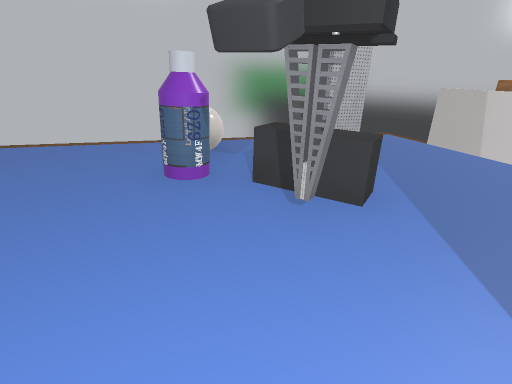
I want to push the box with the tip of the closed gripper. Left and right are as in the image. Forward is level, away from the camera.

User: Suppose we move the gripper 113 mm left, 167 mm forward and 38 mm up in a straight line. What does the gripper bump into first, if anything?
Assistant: The box
